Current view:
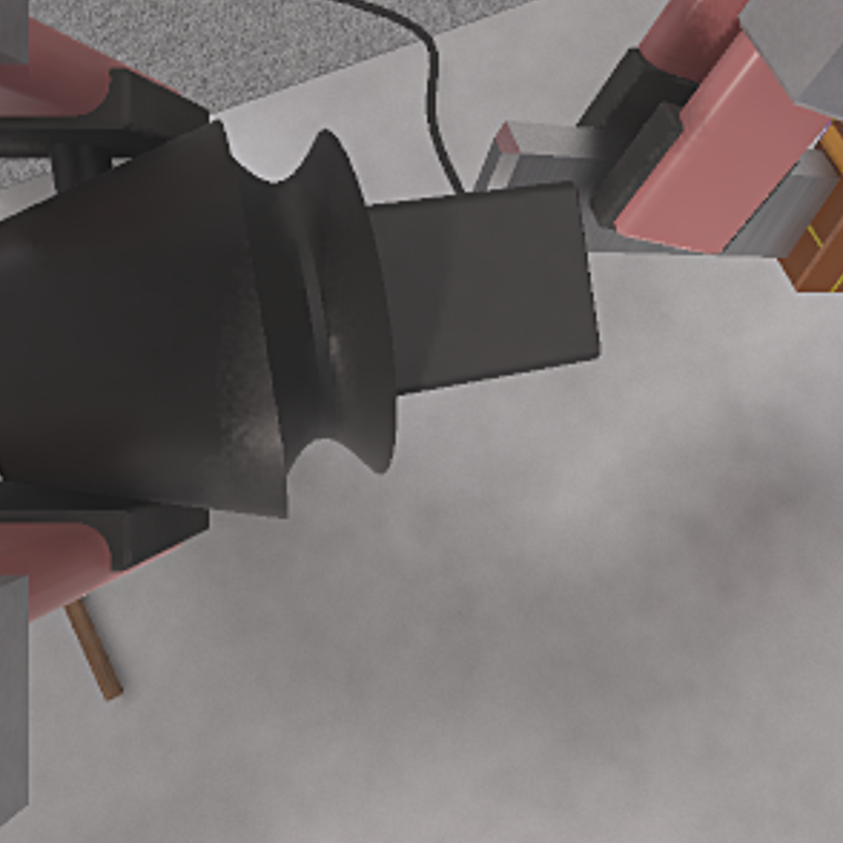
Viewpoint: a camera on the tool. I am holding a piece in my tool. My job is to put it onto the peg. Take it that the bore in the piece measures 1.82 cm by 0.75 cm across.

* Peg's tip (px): (481, 185)
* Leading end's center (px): (544, 273)
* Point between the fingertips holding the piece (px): (93, 319)
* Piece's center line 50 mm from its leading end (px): (38, 350)
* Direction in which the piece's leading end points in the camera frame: [0.92, -0.16, 0.36]
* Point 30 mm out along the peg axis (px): (251, 170)
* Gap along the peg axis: 5.7 mm
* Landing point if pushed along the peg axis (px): (590, 274)
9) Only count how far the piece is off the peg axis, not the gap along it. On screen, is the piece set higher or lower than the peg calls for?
lower
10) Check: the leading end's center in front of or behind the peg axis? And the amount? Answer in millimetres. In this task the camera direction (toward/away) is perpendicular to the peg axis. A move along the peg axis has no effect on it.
In front, 30.4 mm
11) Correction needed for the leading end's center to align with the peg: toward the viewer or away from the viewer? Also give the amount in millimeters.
Away, 30.4 mm
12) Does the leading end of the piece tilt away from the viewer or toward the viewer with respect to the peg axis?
Toward
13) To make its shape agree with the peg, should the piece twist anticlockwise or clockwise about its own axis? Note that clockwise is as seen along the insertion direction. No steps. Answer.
Anticlockwise
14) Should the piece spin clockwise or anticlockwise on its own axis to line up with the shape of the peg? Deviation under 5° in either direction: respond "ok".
Anticlockwise
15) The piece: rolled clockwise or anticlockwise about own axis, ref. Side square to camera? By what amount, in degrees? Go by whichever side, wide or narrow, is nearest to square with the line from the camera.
Clockwise, 1°
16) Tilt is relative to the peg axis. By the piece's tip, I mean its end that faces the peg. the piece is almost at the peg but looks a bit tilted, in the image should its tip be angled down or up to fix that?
its tip should be angled down.
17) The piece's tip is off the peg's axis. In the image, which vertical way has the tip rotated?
Up
